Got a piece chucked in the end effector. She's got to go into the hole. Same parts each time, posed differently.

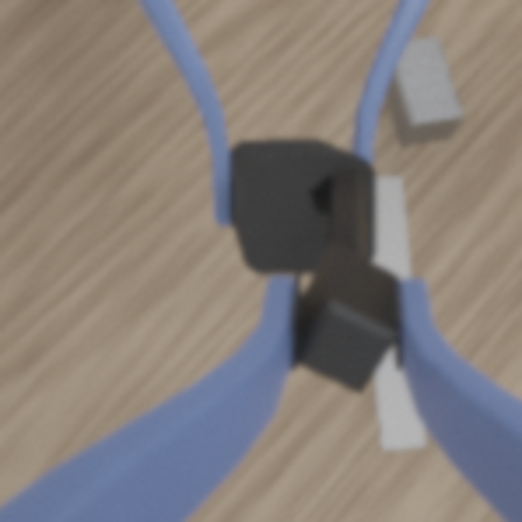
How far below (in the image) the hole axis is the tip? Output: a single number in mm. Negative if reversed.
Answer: -3
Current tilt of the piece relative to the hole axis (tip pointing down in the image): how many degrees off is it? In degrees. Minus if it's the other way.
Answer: -11
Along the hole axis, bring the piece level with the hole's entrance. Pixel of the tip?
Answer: [346, 183]
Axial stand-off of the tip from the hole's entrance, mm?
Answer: Hard to tell when looking along the axis: about 0 to 17 mm. A side view would help.

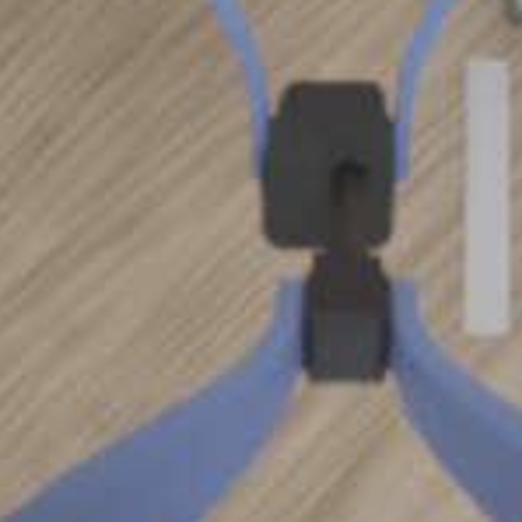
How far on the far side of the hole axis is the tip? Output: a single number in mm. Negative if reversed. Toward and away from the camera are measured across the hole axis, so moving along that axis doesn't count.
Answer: 0
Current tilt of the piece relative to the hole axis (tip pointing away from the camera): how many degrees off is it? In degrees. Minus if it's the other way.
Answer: 0
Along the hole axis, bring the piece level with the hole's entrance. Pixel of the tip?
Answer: [347, 178]
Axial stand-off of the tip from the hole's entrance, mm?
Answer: Hard to tell from this far: about 0 to 20 mm. A closer look would help.

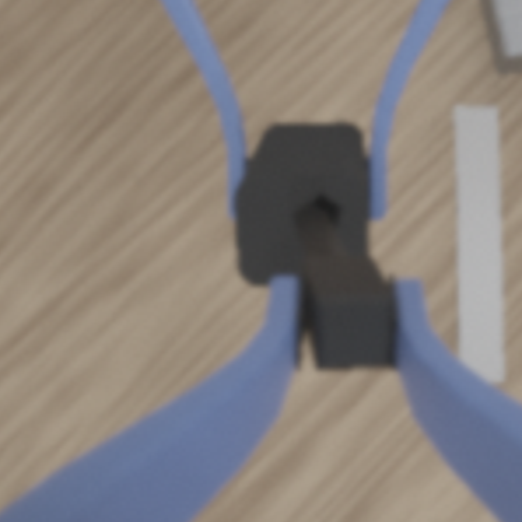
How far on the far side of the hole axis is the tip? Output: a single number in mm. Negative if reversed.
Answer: 1
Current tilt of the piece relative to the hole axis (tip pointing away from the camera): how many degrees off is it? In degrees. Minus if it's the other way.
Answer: 5
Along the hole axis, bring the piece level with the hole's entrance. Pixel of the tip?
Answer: [310, 216]
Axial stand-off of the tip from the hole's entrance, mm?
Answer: Hard to tell from this far: about 0 to 18 mm. A closer look would help.

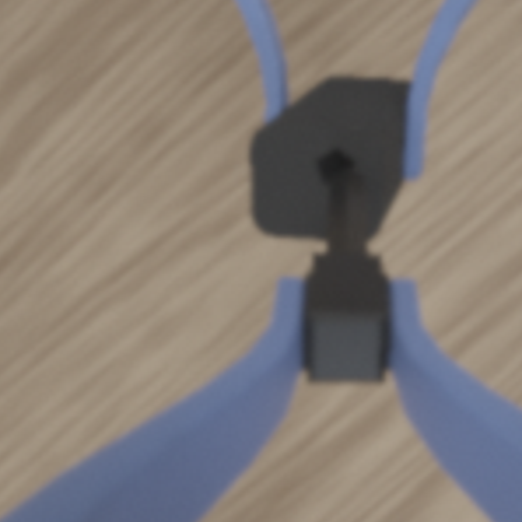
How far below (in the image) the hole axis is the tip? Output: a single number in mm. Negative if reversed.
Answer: 3
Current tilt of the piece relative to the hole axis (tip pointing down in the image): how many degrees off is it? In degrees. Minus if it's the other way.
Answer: -1
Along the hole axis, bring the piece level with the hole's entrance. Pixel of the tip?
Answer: [348, 182]
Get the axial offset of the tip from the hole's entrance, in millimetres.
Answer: 1 mm

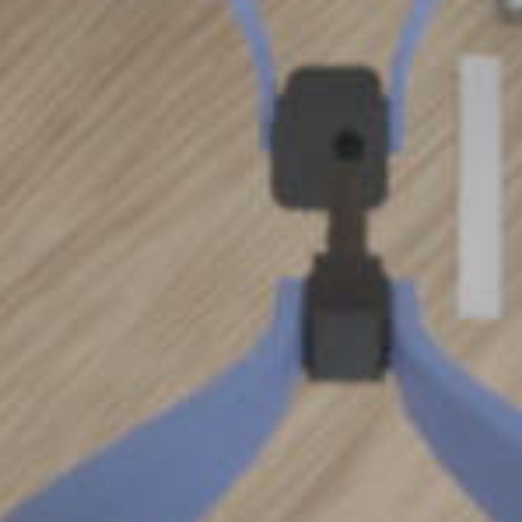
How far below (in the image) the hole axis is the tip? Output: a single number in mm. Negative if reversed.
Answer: 0
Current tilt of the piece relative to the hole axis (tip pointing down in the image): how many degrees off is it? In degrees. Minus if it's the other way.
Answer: 0
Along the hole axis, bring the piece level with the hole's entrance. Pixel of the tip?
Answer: [348, 146]
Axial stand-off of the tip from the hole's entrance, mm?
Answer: Hard to tell when looking along the axis: about 25 to 50 mm. A side view would help.

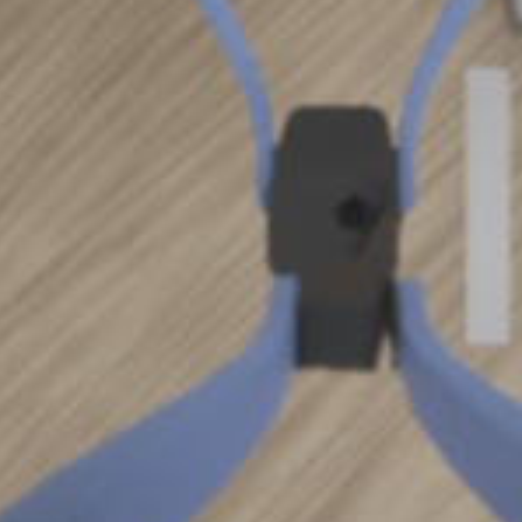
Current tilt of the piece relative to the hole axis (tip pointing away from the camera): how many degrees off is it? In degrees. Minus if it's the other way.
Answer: 8
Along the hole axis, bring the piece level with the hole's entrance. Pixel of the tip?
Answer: [388, 214]
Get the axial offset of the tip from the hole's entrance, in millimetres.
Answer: 2 mm

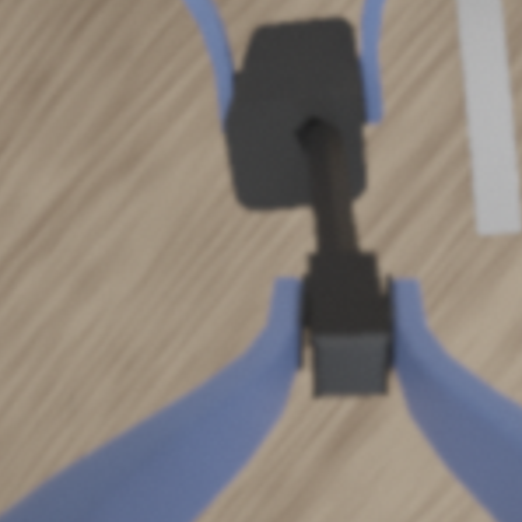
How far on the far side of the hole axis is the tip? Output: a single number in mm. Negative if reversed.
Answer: -1
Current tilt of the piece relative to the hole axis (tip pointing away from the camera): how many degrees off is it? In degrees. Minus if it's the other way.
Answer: -2
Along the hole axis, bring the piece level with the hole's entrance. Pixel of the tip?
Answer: [324, 133]
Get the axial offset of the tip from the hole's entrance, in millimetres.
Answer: 2 mm

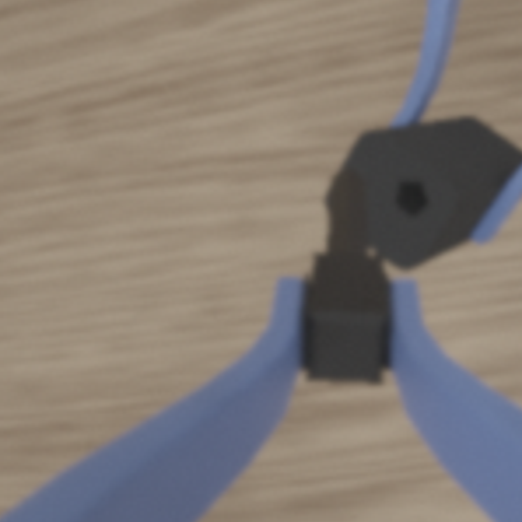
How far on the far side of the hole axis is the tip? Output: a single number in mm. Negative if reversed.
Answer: 3
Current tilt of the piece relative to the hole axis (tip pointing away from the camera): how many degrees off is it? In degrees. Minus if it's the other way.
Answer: 23
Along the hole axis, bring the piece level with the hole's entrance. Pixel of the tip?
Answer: [391, 172]
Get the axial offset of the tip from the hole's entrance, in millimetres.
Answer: 23 mm
